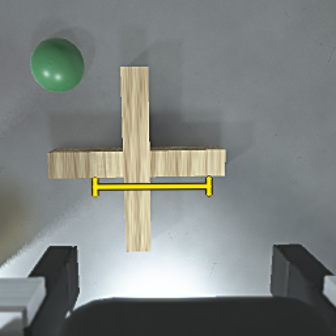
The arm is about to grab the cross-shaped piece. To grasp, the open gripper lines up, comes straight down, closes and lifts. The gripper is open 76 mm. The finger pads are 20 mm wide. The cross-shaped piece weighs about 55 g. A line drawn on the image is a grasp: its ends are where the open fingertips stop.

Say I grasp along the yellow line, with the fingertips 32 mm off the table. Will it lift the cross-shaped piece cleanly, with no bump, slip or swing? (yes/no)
no
